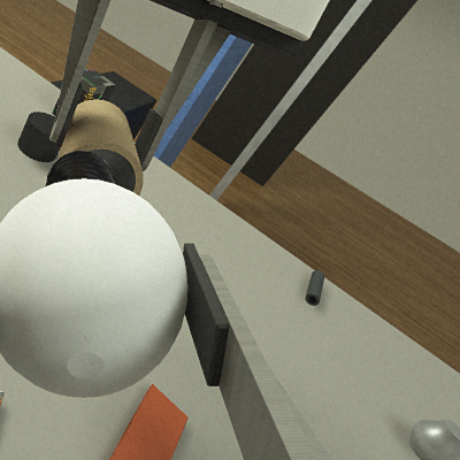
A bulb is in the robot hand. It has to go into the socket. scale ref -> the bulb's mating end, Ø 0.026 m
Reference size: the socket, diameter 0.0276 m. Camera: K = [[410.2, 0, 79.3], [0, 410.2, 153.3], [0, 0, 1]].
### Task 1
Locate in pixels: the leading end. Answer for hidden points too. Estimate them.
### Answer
(81,180)
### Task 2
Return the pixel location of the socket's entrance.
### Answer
(100,181)
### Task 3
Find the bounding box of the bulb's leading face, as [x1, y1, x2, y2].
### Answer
[49, 151, 112, 208]
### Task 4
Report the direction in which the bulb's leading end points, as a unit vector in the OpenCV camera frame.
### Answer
[-0.01, -0.38, 0.93]
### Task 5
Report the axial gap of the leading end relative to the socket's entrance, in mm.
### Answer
3.6 mm
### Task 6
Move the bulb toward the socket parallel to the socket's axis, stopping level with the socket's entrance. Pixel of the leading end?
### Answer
(81,176)
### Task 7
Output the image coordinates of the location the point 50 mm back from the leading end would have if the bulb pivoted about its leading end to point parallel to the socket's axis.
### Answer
(81,272)
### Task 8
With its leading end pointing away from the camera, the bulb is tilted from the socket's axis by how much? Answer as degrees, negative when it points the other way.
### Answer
3
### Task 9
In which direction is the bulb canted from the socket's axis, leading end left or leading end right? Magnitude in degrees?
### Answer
Left, 1°
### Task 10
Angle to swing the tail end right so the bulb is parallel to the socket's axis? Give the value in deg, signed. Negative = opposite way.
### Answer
-1
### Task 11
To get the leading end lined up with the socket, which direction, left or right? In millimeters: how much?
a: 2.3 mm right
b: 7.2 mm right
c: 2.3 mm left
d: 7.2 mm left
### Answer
b
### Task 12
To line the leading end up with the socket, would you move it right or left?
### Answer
Right
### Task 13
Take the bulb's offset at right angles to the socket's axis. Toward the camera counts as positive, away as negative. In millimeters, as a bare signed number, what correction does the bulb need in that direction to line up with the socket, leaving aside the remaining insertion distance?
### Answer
-2.8
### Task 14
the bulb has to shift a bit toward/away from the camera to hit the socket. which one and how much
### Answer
away, 2.8 mm
